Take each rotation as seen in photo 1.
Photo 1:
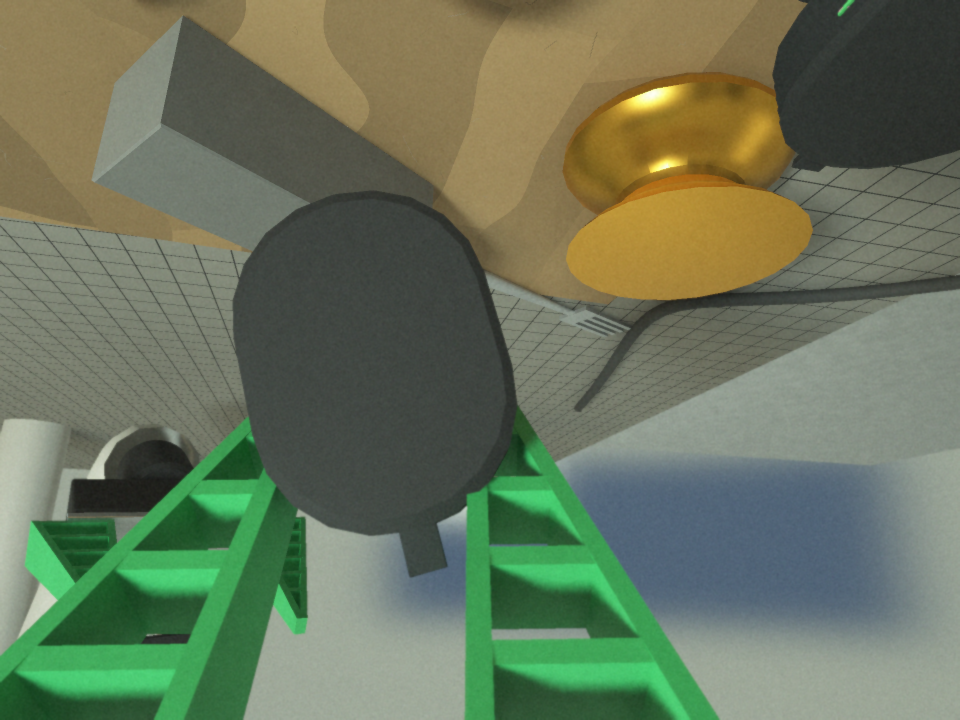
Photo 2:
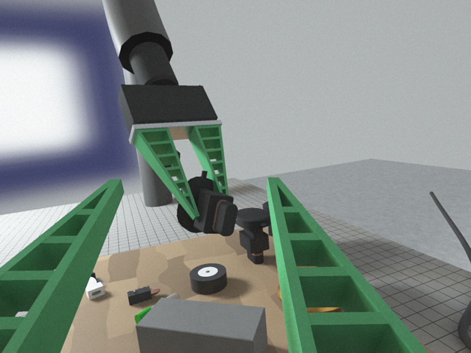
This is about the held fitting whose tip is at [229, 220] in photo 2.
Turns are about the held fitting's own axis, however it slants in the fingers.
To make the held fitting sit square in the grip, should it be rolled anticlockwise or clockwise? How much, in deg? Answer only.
clockwise, 15 degrees

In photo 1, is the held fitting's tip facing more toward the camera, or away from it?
away

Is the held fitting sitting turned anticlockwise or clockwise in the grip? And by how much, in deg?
anticlockwise, 15 degrees
